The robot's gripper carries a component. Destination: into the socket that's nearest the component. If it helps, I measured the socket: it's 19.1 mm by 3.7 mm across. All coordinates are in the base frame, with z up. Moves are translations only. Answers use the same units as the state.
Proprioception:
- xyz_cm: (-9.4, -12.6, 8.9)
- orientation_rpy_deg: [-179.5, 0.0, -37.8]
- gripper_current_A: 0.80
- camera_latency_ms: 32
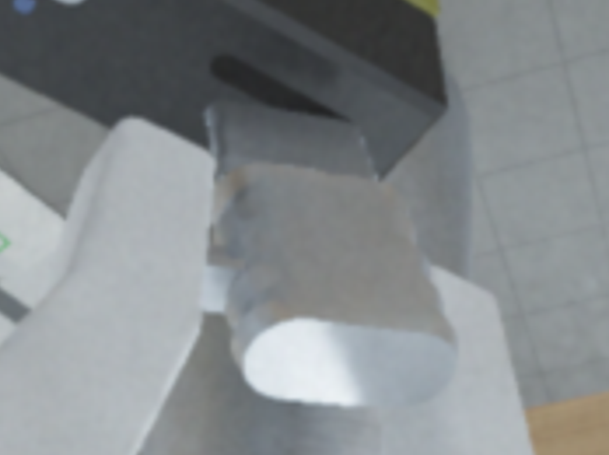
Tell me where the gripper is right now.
(-9.4, -12.6, 8.9)
